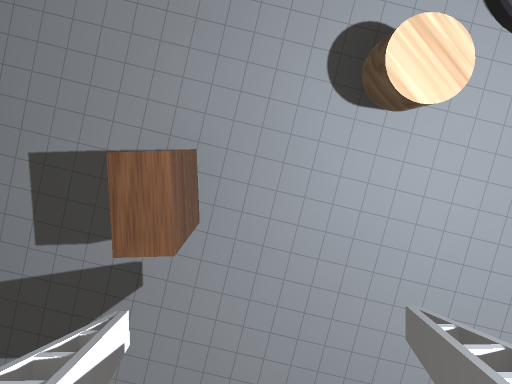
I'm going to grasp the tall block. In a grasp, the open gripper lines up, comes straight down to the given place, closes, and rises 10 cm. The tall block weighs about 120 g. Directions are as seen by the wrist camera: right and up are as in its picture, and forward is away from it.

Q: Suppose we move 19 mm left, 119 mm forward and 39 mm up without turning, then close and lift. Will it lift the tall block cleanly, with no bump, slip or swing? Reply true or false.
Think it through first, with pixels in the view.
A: Open fingertips: (151, 201) and (307, 198)
Their height above the table: 81 mm
Way in: a finger hits the tall block at (132, 219).
Answer: false
